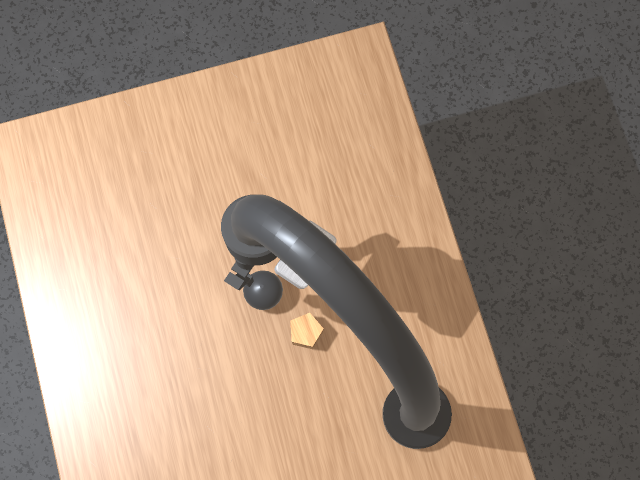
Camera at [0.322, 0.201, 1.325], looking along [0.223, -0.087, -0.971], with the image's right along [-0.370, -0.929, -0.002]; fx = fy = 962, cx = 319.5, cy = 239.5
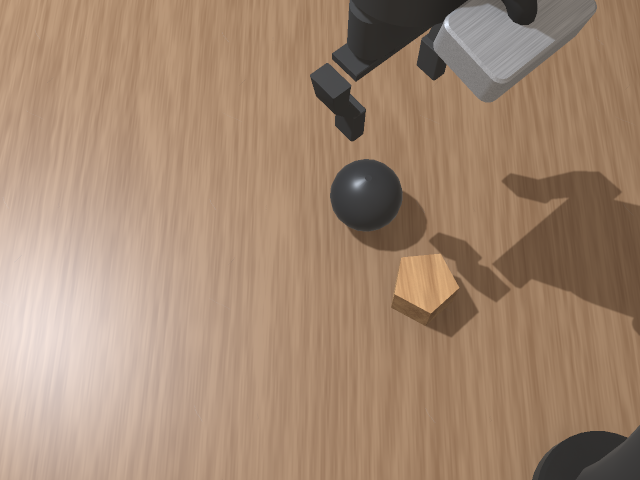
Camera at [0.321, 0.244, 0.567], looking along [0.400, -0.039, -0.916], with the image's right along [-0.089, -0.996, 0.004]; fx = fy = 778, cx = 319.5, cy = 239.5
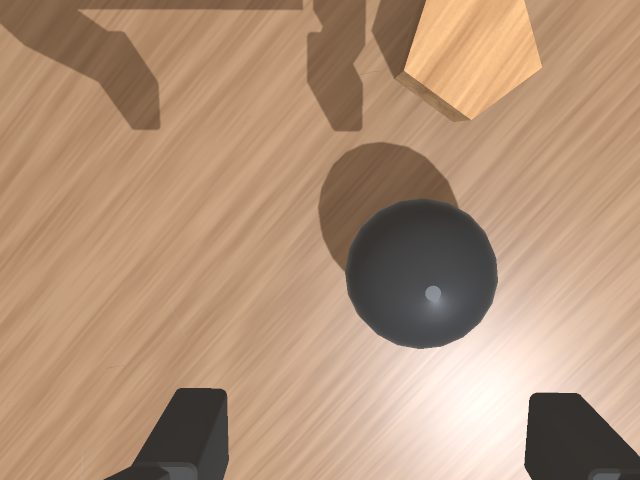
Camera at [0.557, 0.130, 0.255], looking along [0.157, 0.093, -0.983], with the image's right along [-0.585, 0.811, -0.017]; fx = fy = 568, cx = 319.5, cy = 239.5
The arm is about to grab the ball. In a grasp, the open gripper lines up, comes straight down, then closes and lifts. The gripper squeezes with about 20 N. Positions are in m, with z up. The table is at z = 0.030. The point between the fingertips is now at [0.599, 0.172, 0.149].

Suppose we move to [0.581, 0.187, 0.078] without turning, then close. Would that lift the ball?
No.
